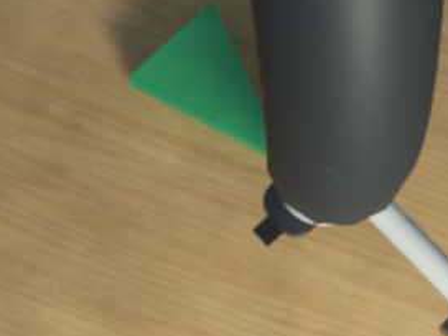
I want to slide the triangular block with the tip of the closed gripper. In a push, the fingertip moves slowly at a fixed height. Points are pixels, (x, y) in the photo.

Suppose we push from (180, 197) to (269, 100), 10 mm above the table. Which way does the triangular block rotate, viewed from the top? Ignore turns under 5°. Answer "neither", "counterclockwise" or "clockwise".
counterclockwise
